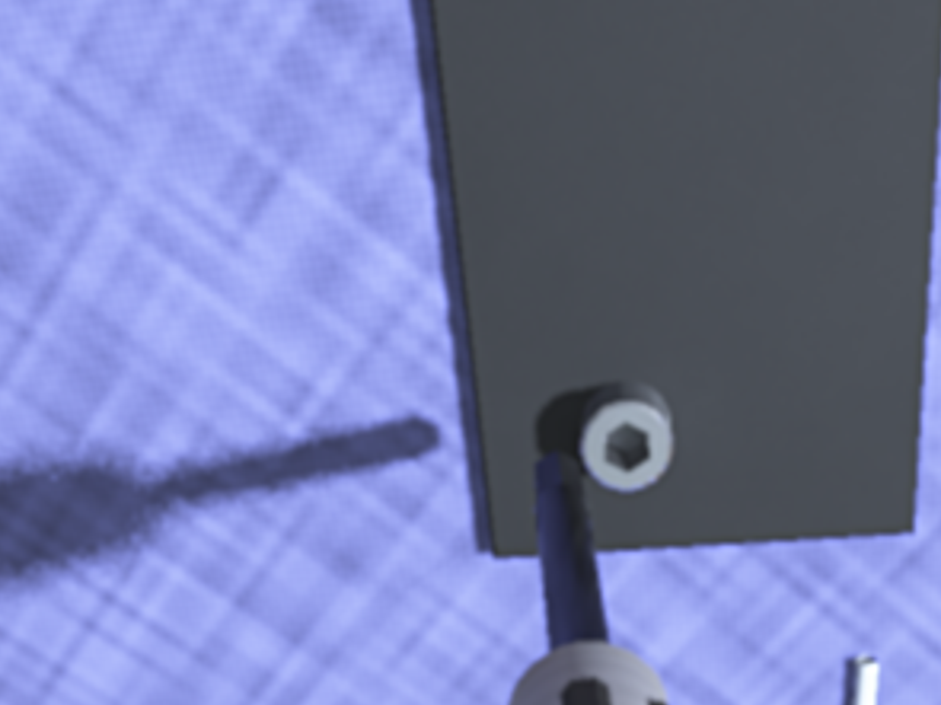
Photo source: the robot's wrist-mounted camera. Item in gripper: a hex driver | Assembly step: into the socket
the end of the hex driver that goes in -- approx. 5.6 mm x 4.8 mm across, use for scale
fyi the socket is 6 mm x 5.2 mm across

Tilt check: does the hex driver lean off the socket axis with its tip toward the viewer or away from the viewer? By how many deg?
0°
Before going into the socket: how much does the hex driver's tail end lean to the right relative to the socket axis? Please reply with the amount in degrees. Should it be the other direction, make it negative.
4
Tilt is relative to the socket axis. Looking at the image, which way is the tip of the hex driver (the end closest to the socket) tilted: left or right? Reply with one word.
left
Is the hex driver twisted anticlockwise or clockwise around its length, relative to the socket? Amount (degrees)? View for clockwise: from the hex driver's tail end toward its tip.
Clockwise, 5°
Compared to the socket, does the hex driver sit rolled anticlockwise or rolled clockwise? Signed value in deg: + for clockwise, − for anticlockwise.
5
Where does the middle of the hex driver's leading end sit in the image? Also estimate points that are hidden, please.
[557, 473]
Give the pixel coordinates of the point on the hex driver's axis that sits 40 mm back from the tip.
[579, 644]
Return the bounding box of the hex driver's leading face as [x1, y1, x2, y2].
[534, 450, 579, 496]
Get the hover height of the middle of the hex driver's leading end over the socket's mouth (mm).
9.8 mm
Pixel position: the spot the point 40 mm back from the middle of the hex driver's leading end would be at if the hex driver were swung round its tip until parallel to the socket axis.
[546, 644]
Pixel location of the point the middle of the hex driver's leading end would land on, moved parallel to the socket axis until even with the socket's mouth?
[559, 441]
